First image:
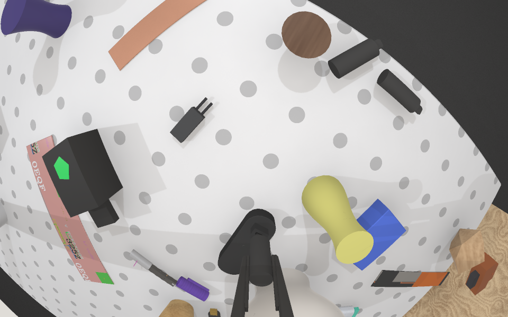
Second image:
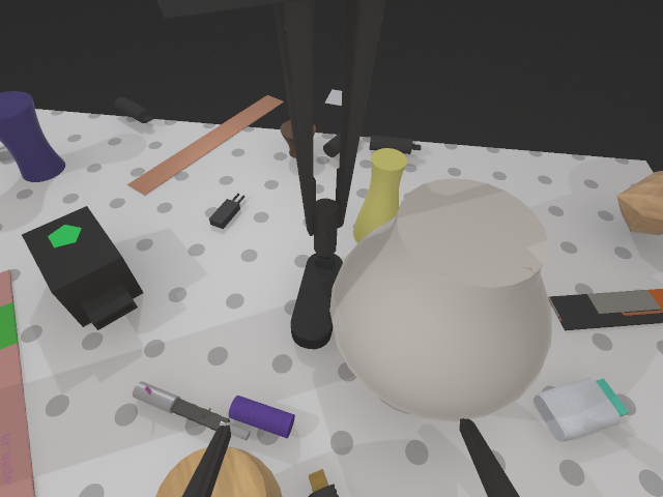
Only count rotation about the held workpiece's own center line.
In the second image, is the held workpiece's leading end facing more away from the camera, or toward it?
away
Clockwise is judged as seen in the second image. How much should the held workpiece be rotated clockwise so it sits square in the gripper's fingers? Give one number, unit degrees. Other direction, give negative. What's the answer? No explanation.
-30
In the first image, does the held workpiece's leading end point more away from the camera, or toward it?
away
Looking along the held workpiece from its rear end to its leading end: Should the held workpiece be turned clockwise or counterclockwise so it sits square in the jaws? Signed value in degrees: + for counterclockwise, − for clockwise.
30
